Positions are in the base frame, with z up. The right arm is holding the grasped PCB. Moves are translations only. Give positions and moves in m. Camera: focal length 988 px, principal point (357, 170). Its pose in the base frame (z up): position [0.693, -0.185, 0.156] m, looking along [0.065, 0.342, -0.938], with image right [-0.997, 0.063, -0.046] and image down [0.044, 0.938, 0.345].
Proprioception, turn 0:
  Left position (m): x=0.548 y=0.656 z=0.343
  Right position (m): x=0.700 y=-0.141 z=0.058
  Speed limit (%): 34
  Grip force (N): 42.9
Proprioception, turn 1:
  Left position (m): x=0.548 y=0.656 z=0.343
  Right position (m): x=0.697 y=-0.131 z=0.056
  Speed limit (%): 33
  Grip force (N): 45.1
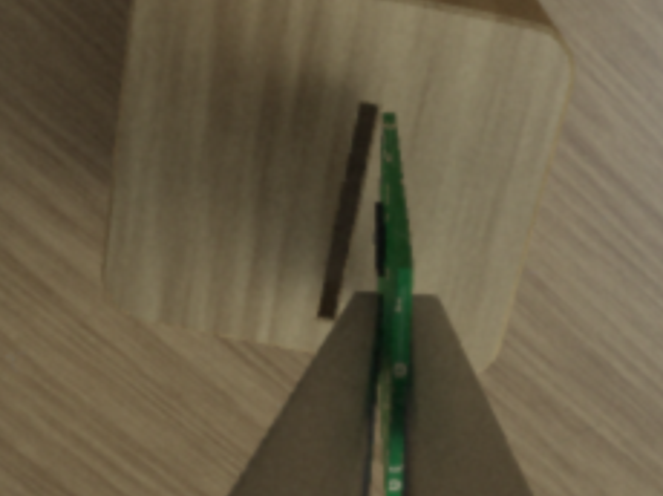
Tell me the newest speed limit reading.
33%
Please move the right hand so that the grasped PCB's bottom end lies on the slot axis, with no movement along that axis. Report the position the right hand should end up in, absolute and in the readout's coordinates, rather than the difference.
x=0.702 y=-0.129 z=0.056
